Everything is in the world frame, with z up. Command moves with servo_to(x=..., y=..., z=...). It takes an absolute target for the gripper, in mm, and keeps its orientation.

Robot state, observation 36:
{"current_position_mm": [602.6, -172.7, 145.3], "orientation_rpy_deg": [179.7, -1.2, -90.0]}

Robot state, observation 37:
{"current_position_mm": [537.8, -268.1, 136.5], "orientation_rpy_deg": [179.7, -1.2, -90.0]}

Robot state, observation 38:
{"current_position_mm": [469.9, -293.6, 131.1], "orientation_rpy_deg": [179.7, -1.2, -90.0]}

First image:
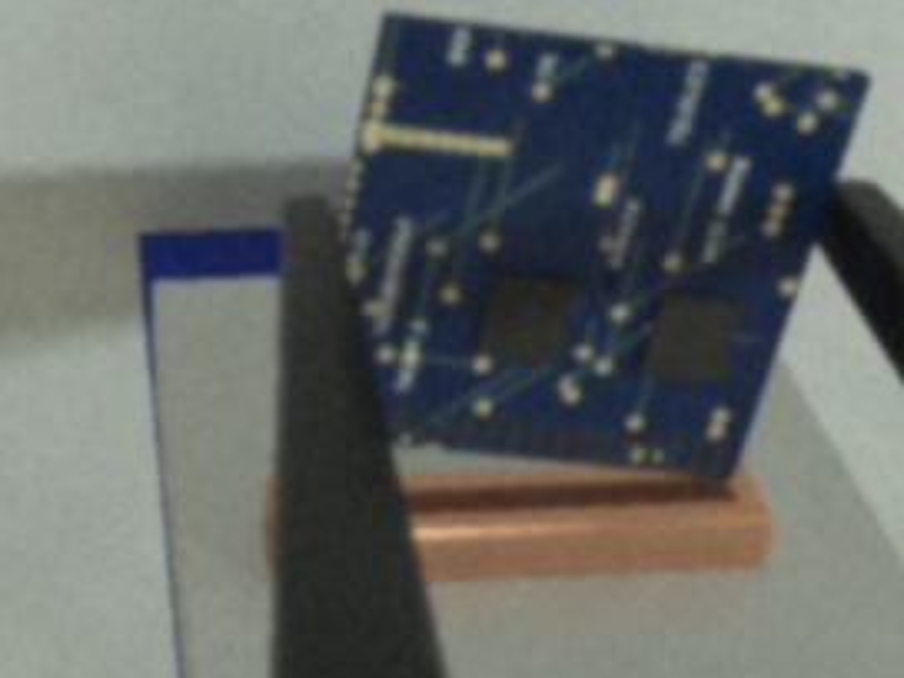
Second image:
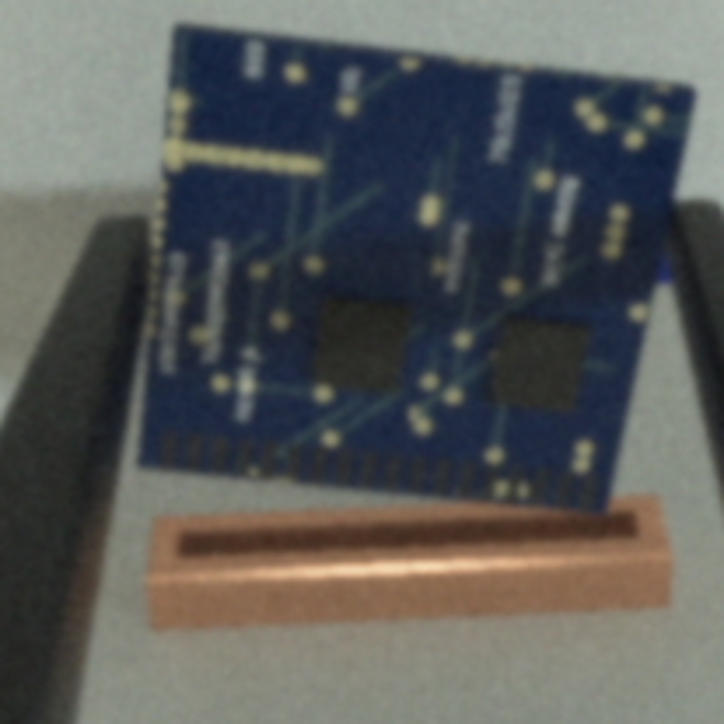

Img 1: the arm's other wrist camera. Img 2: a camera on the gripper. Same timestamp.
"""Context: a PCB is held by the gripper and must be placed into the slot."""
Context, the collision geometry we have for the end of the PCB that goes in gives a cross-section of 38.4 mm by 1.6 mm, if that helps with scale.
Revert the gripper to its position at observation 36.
servo_to(x=602.6, y=-172.7, z=145.3)
